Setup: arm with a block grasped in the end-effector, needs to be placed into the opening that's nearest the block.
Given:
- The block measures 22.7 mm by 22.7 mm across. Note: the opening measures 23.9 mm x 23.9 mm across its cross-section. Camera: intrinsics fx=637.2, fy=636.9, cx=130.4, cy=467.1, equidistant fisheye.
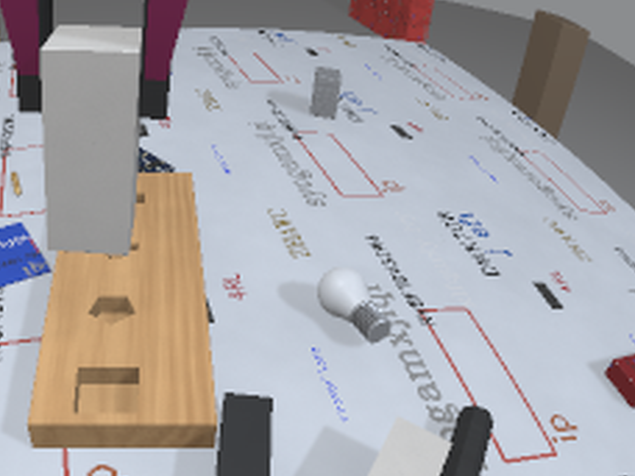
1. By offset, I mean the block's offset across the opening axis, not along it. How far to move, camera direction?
5.6 mm away from the camera.
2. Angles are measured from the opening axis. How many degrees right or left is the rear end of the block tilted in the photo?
4° right.
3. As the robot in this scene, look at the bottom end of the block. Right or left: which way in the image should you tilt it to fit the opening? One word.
right
